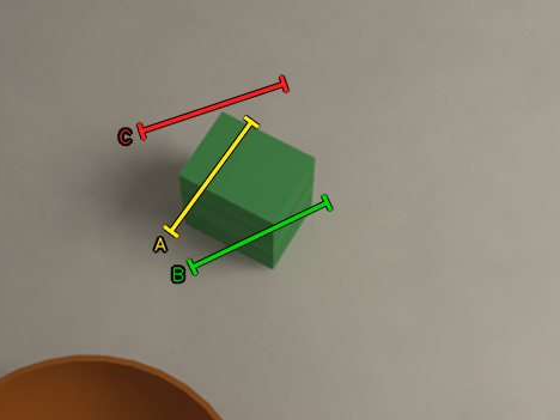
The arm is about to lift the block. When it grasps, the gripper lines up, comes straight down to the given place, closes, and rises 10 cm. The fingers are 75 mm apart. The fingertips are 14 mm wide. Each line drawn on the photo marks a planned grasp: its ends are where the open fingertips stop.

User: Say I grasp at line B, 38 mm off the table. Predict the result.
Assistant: It slips out as the fingers close.
